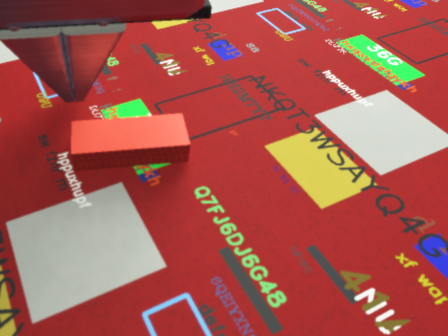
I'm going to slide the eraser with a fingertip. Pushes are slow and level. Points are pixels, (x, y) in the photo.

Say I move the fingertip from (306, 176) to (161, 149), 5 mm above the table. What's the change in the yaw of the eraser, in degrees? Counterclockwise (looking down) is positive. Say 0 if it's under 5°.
0
